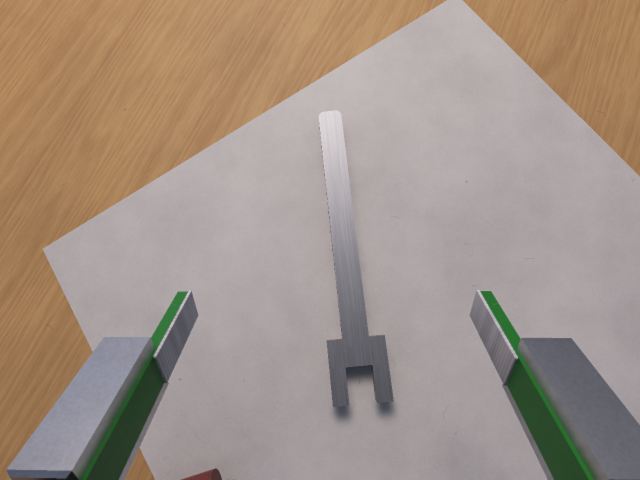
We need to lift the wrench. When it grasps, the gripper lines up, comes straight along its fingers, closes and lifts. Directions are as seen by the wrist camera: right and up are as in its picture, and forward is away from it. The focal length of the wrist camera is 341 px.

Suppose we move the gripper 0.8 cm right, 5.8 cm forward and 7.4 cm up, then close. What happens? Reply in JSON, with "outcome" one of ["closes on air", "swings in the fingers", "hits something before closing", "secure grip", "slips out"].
{"outcome": "closes on air"}

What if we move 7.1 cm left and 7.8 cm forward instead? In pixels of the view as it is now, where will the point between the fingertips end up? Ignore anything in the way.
[208, 278]

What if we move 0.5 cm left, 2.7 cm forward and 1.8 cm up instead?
[318, 252]
